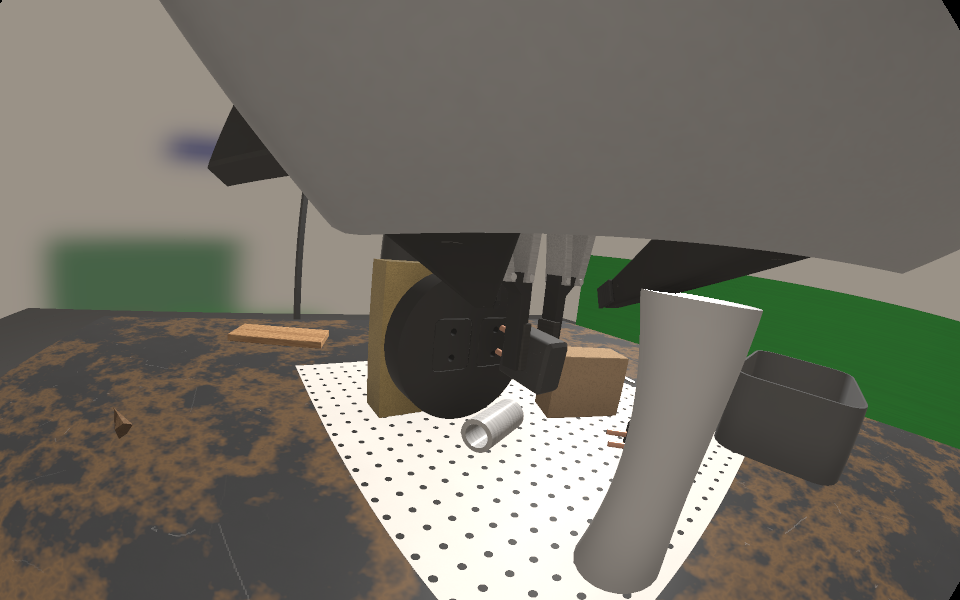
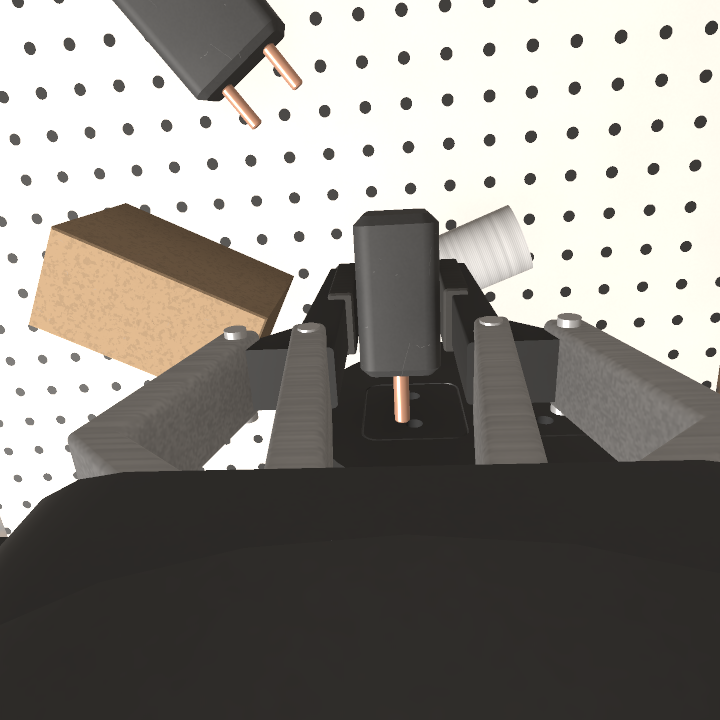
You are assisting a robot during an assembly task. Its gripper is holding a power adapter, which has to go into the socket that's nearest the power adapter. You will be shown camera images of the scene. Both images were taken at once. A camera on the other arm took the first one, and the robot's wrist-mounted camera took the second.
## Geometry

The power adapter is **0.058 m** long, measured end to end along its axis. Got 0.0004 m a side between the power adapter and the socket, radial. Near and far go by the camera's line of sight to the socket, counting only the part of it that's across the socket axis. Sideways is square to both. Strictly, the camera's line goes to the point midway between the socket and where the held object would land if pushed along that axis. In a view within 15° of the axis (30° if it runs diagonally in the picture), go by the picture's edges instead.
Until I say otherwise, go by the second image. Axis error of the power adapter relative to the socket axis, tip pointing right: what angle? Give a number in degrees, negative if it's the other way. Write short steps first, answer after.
Tip at [402, 408]
50 mm back along its center line: [396, 242]
If it were straight, that would be at [396, 245]
The difference has a component of 0.6 px left
At about 3.6 px/mm, that's 0.6 / 3.6 = 0.2 mm
Its back end leans asin(0.2 / 50) = 0° that way
Answer: 0
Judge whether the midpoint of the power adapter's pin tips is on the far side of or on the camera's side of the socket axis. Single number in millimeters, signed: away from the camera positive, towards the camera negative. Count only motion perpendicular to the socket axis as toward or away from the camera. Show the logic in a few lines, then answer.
The second image: tip at [402, 408], socket at [413, 409]
The first image: tip at [499, 339], socket at [494, 341]
Let g be the gap along the axis, d the offset away from the second image's camera, and s the offset to the right in the second image
s ≈ -3.3 mm
In the second image it looks 0.1 mm out along the axis: 0.89 g + 0.45 d = 0.1
In the first image it looks -3.2 mm across the axis (down is positive): 0.94 d + 0.35 s = -3.2
Solving: g = 1.2 mm, d = -2.2 mm
Answer: -2.2
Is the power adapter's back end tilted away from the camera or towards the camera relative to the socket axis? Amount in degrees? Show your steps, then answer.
If it were straight, the power adapter would be seen about 64° from end-on
It's seen about 69° from end-on
Its back end leans 69 - 64 = 5° away from the camera, so its tip points towards the camera
Answer: away, 5 degrees
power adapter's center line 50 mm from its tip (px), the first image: [545, 365]
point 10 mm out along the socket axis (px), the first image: [502, 345]
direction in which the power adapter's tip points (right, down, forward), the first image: [-0.56, -0.27, 0.78]
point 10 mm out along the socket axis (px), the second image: [412, 379]
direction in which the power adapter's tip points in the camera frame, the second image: [0.05, 0.96, 0.28]
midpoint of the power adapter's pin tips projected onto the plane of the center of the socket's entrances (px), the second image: [402, 412]
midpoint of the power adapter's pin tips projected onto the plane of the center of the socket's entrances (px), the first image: [498, 339]
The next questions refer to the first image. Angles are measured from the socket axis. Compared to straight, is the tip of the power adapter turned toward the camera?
Yes
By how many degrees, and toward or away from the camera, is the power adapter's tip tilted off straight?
2 degrees, toward the camera.
